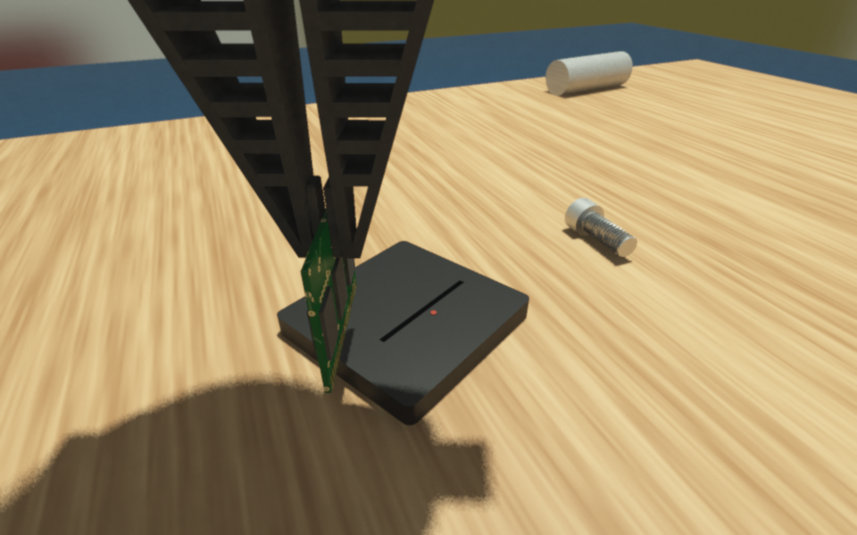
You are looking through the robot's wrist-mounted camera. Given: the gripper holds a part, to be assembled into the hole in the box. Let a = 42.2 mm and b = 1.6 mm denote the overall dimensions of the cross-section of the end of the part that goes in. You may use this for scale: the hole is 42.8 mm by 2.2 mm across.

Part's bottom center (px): (342, 332)
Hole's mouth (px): (425, 308)
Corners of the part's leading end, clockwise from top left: (351, 286), (356, 286), (331, 393), (324, 392)
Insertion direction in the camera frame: [0.00, 0.82, 0.57]
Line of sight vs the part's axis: 47 deg
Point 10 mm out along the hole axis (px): (424, 285)
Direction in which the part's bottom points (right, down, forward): [0.00, 0.80, 0.60]
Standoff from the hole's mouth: 15 mm
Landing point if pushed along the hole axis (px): (348, 370)
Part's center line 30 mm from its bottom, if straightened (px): (329, 240)
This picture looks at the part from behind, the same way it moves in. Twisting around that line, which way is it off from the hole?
Counterclockwise.
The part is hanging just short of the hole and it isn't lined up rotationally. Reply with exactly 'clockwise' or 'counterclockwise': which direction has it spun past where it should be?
counterclockwise
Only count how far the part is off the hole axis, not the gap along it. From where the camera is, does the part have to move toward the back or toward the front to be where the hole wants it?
back
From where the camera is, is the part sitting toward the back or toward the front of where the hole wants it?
front
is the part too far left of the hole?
yes
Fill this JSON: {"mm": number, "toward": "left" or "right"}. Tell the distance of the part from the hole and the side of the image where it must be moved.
{"mm": 26, "toward": "right"}
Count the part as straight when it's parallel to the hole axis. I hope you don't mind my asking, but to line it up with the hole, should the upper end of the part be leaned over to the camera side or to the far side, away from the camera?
Far side
